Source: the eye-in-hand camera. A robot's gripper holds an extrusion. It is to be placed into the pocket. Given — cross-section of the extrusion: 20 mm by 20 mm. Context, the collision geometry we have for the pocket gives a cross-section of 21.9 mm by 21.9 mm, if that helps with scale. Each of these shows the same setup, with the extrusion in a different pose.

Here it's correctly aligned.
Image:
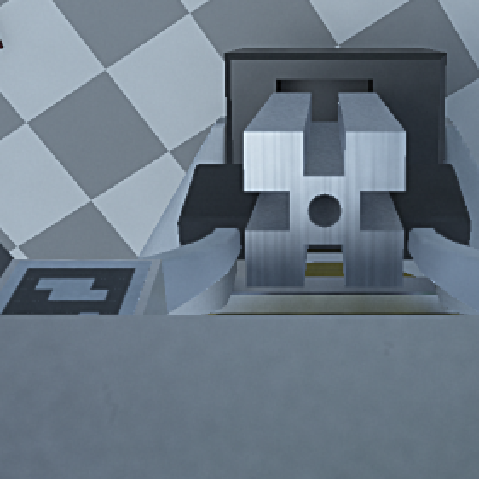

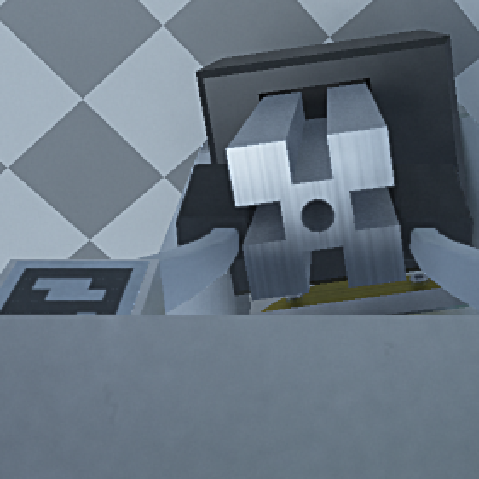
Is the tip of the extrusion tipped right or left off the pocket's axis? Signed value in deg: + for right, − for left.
0
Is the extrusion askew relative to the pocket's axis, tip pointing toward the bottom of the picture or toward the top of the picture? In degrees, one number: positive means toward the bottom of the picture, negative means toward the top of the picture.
0
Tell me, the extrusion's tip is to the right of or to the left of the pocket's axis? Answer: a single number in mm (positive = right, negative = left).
-0.1
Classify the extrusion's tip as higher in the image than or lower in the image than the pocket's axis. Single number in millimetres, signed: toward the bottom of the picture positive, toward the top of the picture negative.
-0.2
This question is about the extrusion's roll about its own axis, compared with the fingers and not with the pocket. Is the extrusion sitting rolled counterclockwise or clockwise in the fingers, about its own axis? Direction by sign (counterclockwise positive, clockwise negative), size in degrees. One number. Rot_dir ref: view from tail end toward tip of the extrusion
8
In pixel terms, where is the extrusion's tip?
(321, 140)

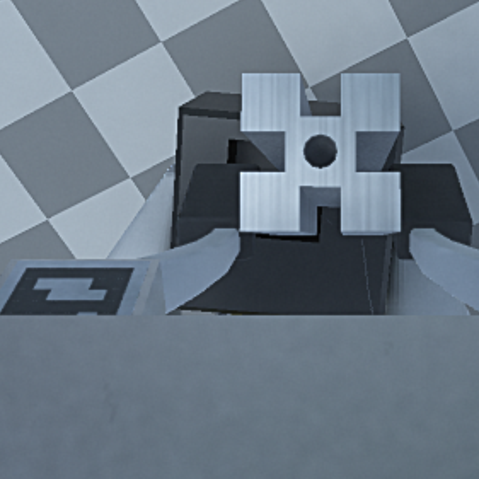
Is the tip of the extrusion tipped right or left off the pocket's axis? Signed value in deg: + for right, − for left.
2
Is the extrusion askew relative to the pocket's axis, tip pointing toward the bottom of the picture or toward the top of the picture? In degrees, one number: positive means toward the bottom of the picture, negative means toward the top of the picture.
16
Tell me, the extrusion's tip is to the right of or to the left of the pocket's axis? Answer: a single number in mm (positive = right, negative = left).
12.2
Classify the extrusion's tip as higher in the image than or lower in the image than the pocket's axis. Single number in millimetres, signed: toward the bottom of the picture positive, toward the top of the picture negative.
-5.5
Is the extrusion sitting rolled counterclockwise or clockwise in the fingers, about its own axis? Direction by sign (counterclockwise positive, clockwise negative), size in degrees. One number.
0
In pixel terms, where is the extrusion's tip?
(330, 184)

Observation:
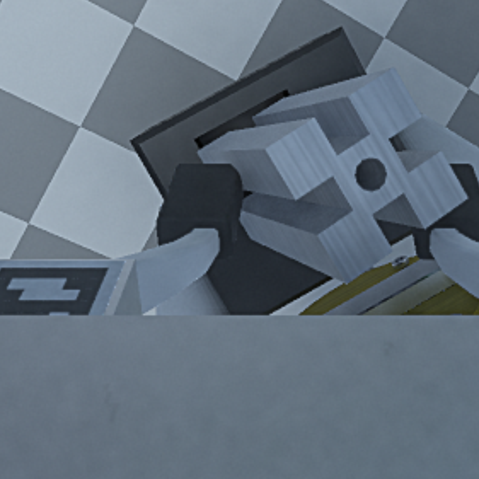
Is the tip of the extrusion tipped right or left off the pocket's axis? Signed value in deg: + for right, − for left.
-10
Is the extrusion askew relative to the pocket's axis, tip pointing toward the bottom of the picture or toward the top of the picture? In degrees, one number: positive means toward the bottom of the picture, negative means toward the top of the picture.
5
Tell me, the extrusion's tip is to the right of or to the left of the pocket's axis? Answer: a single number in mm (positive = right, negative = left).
-0.4
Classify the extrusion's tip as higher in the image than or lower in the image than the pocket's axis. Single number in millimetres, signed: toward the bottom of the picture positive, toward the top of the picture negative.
0.6
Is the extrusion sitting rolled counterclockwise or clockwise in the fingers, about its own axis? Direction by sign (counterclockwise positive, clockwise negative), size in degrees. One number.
32
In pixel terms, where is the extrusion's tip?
(267, 168)

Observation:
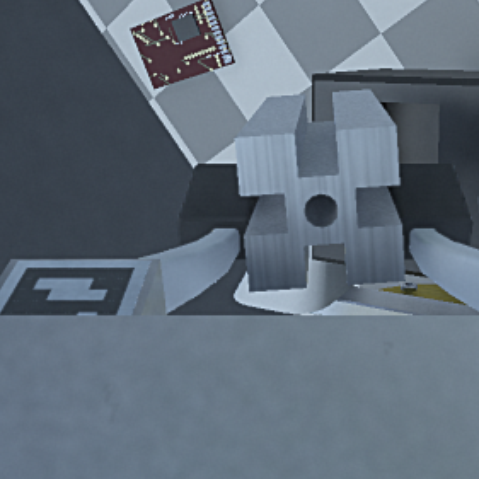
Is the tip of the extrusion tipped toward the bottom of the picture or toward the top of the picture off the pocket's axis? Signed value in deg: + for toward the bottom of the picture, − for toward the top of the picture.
-9
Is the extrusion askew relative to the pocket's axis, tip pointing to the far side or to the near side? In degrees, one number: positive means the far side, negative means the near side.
27
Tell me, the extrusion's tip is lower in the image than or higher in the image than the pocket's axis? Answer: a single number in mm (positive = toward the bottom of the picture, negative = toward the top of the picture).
-5.2
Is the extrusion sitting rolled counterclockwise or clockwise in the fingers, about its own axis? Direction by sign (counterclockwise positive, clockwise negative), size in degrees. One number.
4
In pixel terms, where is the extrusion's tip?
(322, 143)

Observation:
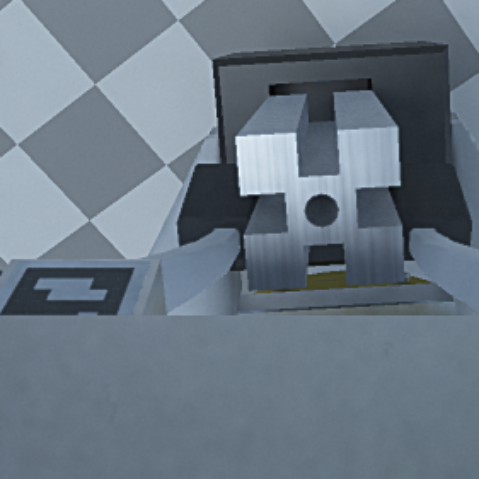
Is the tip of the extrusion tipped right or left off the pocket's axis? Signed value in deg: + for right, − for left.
0
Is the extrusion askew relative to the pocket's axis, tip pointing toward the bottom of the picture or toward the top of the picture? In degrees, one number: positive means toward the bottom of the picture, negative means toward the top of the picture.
0
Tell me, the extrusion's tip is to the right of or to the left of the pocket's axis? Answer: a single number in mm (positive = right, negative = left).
0.0
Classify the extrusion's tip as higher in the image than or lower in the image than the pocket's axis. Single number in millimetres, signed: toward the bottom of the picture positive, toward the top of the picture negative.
0.4
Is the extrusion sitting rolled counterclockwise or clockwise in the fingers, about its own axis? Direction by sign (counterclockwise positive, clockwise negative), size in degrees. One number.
4
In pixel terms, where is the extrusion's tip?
(323, 143)

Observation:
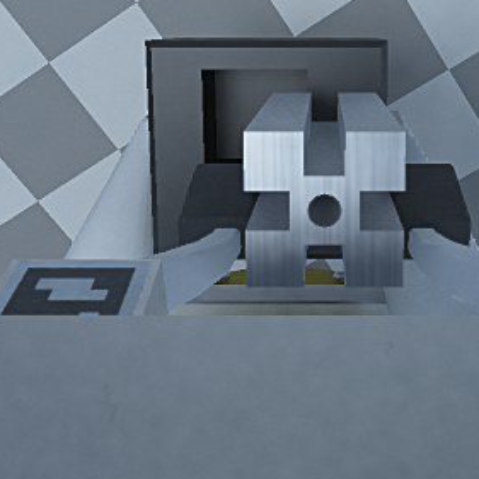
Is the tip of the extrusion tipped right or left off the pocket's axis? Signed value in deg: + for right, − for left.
0
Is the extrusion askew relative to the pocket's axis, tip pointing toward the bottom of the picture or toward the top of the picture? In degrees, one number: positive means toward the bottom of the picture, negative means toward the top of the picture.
0
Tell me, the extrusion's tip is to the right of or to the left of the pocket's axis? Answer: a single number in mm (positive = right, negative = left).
14.4
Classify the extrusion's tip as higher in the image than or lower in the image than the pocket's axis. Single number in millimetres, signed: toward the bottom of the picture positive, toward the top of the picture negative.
3.1
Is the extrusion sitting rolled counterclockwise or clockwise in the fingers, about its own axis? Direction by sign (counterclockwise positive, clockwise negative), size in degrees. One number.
0
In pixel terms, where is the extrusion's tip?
(324, 143)

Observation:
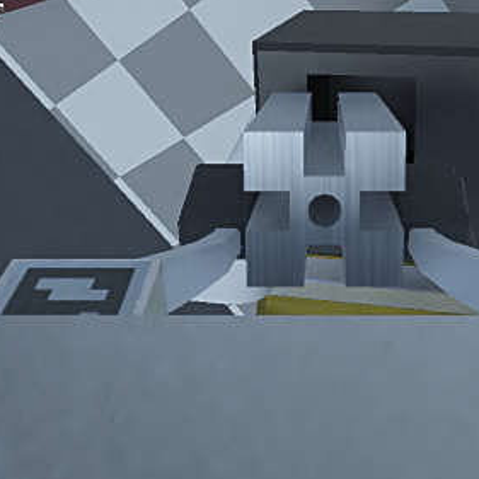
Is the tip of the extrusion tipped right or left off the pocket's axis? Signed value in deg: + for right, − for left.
-13
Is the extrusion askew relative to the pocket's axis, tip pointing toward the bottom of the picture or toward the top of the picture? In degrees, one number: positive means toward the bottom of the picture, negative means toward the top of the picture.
10
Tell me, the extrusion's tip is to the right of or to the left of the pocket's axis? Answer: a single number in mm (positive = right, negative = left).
-6.1
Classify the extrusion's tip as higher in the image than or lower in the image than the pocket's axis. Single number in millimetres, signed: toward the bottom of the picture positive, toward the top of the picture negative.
1.6
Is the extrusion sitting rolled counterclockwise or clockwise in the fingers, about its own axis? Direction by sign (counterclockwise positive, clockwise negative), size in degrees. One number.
0
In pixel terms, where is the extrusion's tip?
(324, 143)
